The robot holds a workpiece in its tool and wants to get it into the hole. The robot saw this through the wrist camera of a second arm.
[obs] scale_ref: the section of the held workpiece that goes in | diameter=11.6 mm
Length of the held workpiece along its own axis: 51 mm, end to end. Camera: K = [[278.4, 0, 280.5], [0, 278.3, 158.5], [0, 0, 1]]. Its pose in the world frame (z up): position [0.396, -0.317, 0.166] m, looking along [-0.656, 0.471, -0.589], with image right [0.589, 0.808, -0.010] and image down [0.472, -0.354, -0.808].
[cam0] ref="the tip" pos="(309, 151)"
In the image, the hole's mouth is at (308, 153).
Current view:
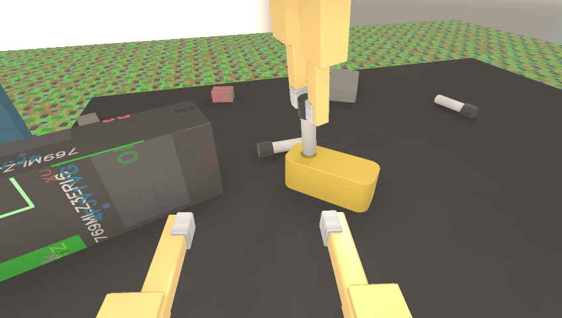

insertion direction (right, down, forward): [0.01, 0.81, 0.59]
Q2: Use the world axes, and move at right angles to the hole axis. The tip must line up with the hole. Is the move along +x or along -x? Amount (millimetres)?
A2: -x, 2 mm
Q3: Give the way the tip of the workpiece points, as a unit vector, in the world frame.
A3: [-0.04, 0.14, -0.99]
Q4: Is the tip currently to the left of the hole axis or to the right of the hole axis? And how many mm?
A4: right, 1 mm
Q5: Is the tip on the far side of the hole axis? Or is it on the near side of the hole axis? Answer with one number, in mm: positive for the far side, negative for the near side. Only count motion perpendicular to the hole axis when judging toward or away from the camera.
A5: -1
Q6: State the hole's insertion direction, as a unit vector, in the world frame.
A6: [0.00, 0.00, -1.00]
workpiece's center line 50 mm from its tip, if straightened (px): (313, 95)
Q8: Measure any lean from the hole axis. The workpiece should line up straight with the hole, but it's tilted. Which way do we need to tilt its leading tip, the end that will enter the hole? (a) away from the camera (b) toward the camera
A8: b
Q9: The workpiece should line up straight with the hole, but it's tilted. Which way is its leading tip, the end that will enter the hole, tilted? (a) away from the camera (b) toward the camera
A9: a
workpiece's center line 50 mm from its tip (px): (307, 99)
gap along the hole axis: 3 mm
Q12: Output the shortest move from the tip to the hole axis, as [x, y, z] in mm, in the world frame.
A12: [-1.5, 0.3, 0.0]
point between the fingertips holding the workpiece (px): (308, 111)
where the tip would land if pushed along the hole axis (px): (309, 154)
